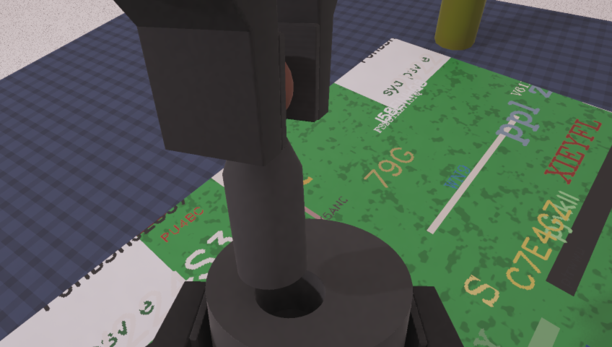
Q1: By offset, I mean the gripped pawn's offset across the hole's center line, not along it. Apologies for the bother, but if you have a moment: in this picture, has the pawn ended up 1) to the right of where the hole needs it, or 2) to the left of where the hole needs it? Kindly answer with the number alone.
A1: 2
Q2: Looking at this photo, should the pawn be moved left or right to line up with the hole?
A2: It should be moved right.
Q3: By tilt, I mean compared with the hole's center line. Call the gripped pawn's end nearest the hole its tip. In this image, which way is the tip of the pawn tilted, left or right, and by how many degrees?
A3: Right, 3 degrees
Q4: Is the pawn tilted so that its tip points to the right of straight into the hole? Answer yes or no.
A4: yes
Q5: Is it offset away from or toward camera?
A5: Away
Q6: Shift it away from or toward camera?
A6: Toward
